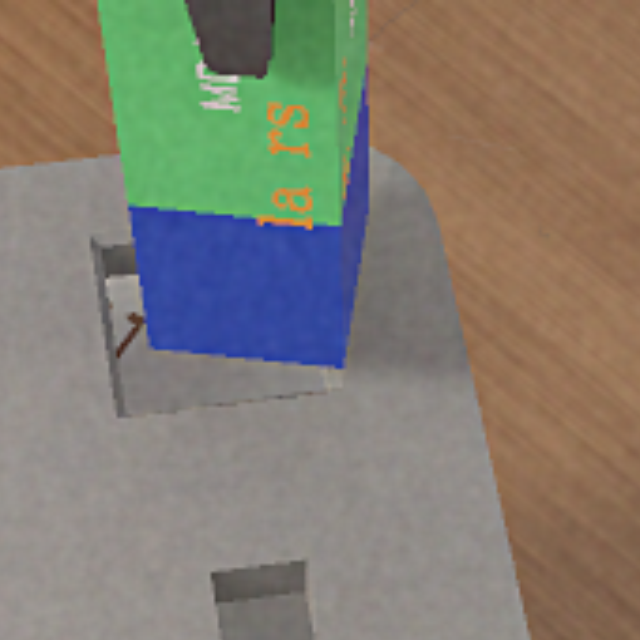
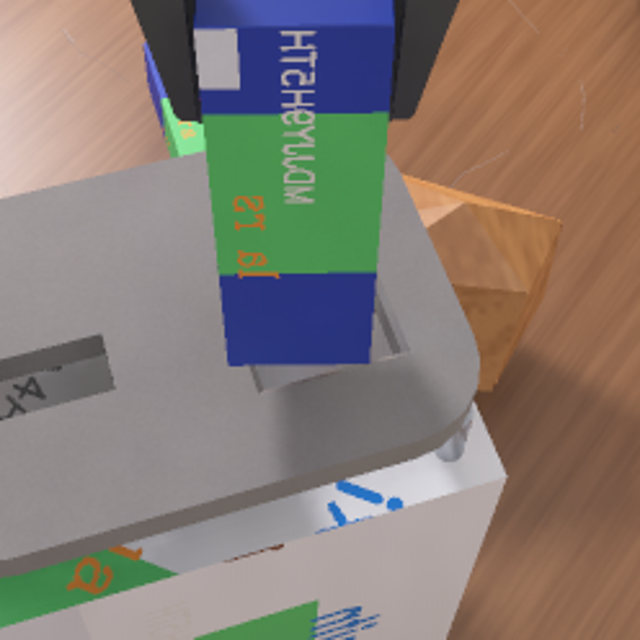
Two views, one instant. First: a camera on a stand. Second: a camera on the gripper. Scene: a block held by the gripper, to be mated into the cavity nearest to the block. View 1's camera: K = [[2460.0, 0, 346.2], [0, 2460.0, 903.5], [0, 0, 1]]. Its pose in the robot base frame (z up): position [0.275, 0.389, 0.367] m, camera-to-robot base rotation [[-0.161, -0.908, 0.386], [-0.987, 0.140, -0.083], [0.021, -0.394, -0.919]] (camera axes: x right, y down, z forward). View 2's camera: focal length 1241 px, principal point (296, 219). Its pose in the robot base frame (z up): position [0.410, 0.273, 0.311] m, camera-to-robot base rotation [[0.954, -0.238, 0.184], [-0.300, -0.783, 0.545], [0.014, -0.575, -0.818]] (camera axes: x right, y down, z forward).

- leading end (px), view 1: (260, 279)
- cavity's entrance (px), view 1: (214, 311)
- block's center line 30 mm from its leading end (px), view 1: (246, 90)
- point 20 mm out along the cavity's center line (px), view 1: (208, 194)
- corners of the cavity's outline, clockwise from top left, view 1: (99, 240), (299, 217), (331, 383), (125, 409)
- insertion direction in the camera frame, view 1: [-0.02, 0.39, 0.92]
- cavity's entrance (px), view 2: (311, 307)
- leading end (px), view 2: (298, 306)
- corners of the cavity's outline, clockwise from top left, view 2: (223, 267), (355, 234), (402, 348), (263, 387)
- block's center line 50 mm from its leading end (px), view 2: (295, 81)
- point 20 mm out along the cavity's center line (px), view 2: (314, 238)
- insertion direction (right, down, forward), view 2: [-0.01, 0.57, 0.82]
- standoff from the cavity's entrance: 10 mm
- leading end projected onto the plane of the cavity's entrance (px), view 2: (297, 338)
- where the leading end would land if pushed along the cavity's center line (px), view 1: (261, 334)

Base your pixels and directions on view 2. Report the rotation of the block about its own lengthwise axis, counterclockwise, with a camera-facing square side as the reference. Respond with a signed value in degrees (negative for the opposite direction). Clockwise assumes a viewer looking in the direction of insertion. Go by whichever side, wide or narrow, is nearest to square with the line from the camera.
0

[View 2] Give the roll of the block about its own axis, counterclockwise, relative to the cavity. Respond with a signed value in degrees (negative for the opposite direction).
-17

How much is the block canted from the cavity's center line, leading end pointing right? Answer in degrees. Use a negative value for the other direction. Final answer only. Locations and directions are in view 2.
1

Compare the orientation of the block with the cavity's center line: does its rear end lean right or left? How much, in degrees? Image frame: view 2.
left, 1°

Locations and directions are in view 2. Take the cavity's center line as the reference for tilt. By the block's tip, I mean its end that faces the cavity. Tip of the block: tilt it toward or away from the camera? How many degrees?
Away, 2°

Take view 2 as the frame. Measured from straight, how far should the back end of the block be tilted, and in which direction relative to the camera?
2°, toward the camera

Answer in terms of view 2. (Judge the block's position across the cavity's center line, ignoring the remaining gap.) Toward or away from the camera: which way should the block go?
Away from the camera
